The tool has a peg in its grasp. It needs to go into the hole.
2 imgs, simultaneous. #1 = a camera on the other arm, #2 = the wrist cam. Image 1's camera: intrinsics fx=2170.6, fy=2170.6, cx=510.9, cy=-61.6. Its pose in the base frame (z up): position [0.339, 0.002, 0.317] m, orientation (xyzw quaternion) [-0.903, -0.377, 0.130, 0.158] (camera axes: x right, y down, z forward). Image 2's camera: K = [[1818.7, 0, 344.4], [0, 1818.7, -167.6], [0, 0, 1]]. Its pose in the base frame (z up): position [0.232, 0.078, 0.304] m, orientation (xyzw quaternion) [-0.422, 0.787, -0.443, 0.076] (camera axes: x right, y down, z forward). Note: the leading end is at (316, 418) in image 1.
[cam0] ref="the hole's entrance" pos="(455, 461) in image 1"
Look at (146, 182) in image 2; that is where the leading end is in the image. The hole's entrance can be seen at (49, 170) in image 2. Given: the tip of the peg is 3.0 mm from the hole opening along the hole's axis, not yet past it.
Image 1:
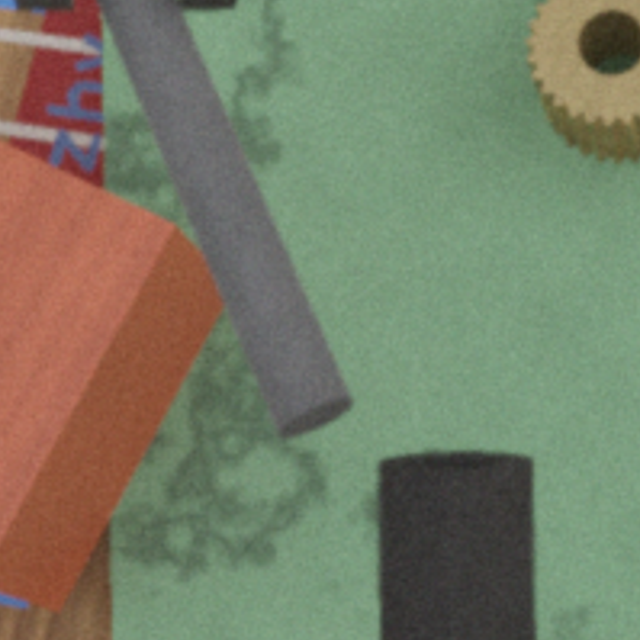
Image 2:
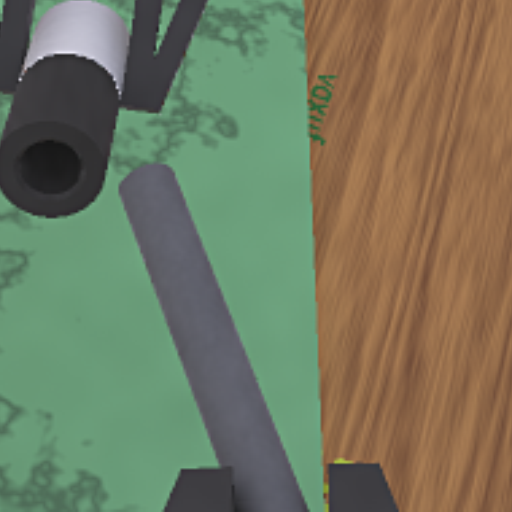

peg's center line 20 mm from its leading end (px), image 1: (198, 144)
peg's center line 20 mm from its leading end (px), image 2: (222, 381)
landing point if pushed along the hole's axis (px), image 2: (149, 164)
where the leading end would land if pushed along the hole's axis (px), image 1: (316, 467)

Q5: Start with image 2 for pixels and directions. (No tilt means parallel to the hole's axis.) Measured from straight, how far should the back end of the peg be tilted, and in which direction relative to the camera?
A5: 18.6°, toward the camera

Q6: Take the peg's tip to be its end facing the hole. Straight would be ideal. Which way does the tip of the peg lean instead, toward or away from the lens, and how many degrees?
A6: Toward the lens, 18.6°

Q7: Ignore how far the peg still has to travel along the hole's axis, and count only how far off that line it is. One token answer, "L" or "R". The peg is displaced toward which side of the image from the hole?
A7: R

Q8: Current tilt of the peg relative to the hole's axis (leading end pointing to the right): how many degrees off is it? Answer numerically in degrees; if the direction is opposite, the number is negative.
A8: -25.7

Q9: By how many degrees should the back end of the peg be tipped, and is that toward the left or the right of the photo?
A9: 25.7°, toward the left.

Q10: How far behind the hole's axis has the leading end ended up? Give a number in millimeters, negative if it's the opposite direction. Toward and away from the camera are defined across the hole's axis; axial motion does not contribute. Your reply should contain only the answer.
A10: -2

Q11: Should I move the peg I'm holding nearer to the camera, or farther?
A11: I should move it farther.

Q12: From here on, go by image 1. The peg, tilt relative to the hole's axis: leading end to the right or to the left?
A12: right

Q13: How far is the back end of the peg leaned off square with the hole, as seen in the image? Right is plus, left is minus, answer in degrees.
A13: -22.9°

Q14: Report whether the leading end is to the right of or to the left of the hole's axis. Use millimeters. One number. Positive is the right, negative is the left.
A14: -9

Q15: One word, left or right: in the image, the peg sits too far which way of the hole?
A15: left
